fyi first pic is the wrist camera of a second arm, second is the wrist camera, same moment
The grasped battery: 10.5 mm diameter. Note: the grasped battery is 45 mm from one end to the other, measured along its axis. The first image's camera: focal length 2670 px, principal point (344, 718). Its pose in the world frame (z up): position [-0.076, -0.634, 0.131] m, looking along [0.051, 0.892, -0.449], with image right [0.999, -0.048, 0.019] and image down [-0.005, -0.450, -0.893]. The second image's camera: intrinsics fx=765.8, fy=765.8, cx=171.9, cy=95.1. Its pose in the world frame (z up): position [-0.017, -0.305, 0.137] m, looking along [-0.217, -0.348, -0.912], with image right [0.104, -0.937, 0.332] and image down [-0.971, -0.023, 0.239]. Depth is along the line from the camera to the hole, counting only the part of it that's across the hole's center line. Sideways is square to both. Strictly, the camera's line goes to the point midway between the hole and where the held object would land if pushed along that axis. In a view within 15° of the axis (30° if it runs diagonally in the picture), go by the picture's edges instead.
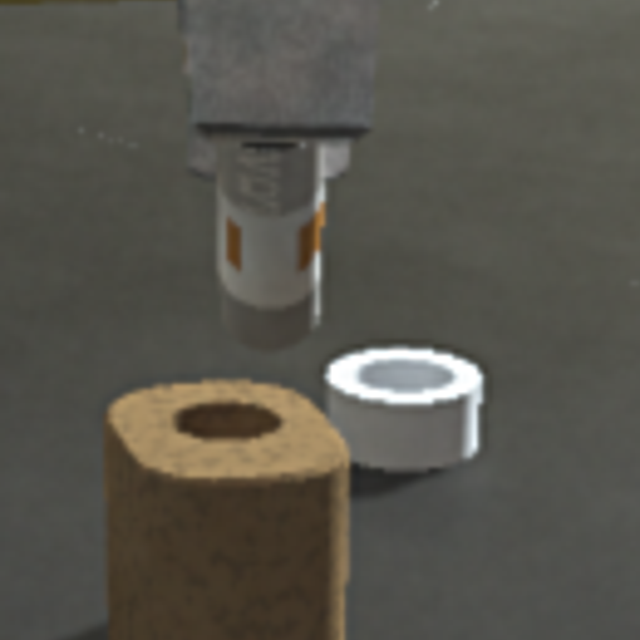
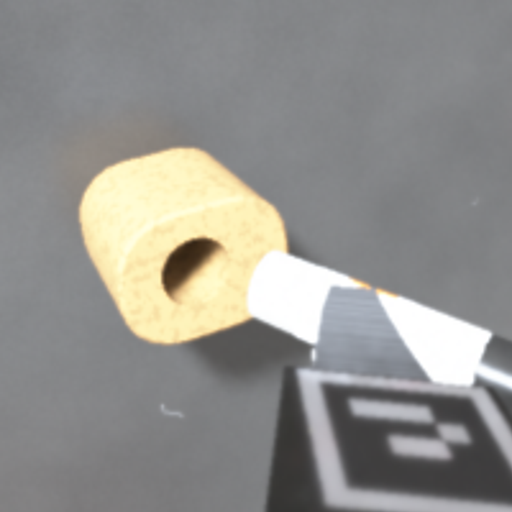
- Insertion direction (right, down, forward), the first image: [-0.02, 0.89, 0.45]
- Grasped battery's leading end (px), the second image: (264, 283)
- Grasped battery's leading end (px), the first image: (269, 313)
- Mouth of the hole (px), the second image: (196, 271)
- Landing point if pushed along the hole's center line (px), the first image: (268, 437)
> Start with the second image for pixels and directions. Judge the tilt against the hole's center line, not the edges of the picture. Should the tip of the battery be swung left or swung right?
It should be swung right.
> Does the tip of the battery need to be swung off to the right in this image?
Yes.
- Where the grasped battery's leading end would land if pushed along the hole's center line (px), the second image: (227, 244)
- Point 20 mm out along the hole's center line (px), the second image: (245, 333)
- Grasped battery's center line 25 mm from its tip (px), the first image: (270, 159)
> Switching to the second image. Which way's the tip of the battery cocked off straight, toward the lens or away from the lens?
Toward
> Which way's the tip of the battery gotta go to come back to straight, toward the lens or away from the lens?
Away
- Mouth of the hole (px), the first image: (226, 421)
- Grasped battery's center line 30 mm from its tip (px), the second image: (462, 365)
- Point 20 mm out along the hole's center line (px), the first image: (225, 245)
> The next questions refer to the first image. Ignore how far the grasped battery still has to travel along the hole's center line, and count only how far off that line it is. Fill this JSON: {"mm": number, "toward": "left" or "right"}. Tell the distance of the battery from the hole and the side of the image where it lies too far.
{"mm": 4.7, "toward": "right"}
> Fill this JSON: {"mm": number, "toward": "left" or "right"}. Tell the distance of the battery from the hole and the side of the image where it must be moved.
{"mm": 4.7, "toward": "left"}
